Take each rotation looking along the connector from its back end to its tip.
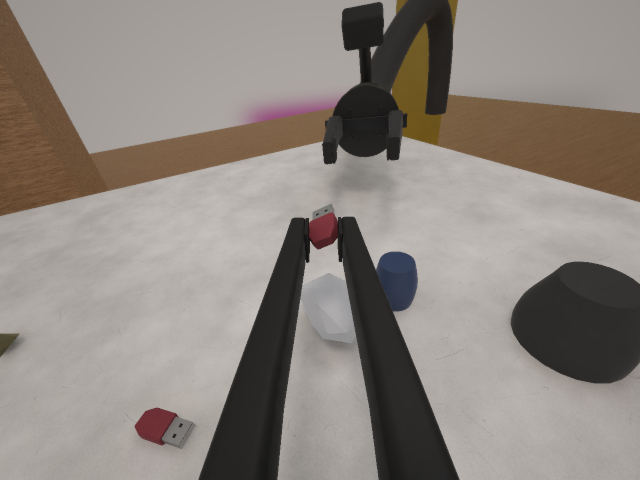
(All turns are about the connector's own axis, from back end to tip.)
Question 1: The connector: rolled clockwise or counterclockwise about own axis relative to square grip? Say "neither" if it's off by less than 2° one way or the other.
counterclockwise

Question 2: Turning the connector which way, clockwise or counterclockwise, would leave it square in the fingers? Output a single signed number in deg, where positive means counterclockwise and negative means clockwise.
-26
